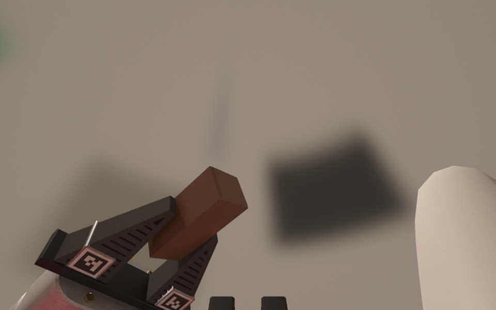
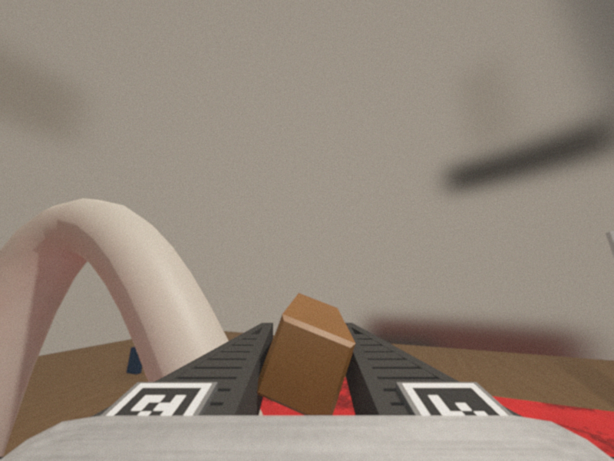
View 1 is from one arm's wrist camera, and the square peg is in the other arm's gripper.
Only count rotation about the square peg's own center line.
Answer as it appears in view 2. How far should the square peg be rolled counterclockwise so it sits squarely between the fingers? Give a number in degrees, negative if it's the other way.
20
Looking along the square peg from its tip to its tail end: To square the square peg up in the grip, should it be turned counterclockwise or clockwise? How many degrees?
clockwise, 20°
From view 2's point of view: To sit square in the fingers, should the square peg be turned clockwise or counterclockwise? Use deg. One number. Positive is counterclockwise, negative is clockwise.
20
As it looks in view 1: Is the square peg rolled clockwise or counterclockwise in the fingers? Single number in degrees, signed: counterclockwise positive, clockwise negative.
20
